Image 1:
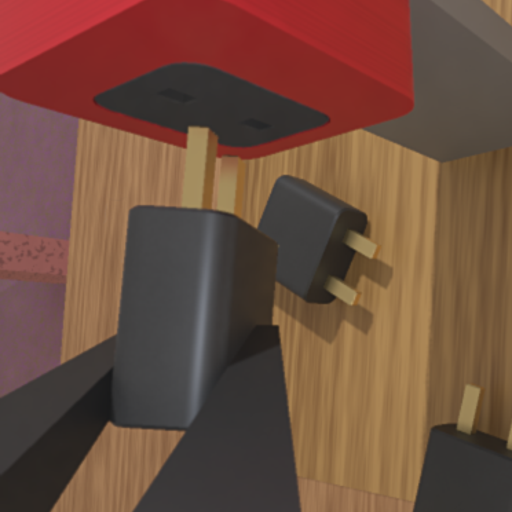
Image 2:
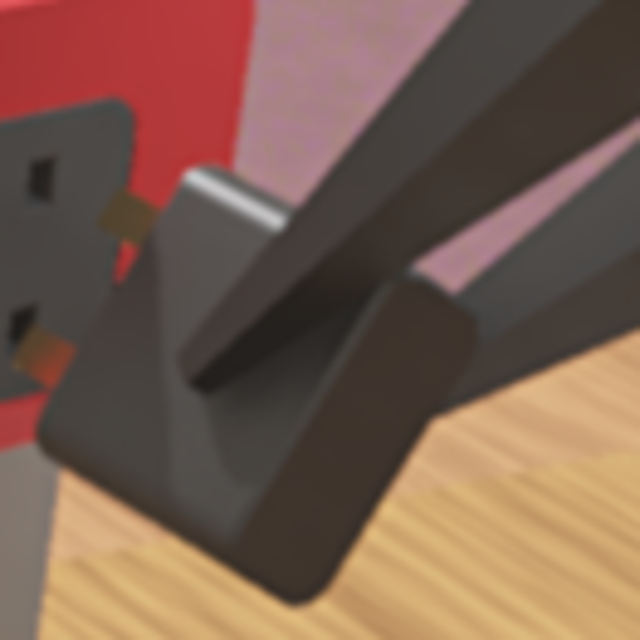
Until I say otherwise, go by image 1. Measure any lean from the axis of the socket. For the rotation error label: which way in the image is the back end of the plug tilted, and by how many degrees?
Left, 5.5°

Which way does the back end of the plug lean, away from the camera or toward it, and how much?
Away from the camera, 4.1 degrees.

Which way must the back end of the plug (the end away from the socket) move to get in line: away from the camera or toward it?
Toward it

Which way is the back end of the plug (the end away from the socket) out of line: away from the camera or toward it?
Away from the camera
